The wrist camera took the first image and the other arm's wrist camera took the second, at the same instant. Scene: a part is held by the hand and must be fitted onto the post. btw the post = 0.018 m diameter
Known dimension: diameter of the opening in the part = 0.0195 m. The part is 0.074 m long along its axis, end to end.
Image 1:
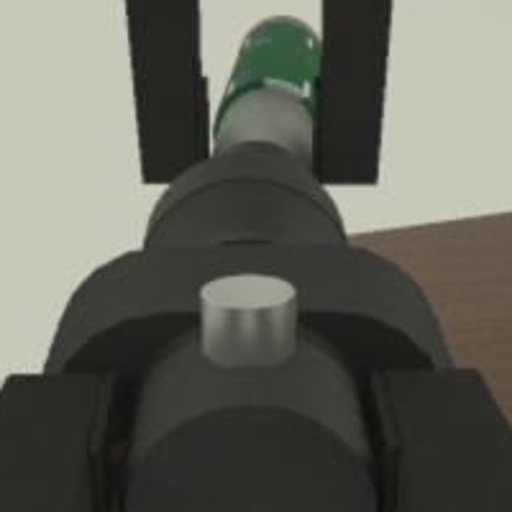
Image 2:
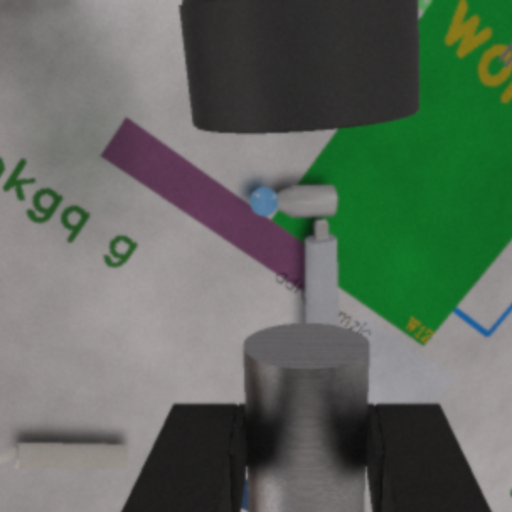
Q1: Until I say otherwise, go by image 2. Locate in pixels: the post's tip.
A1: (306, 344)

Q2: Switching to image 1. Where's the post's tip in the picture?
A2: (256, 195)

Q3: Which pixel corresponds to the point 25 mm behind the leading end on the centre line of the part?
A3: (246, 316)

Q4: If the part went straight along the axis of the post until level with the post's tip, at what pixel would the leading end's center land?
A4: (256, 192)

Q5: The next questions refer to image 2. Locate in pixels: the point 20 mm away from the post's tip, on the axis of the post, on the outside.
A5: (306, 202)

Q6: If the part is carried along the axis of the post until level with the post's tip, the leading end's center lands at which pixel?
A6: (305, 345)

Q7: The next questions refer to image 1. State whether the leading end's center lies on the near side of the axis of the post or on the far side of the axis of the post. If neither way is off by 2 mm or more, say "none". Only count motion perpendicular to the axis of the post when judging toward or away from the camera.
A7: none

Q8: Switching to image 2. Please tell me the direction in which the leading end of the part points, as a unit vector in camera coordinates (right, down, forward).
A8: [0.07, 0.90, 0.42]

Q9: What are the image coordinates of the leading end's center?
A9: (305, 117)

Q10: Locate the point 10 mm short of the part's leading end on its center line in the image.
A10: (300, 30)

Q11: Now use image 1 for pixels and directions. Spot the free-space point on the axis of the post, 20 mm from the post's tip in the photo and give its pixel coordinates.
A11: (249, 232)

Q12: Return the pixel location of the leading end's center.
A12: (245, 251)
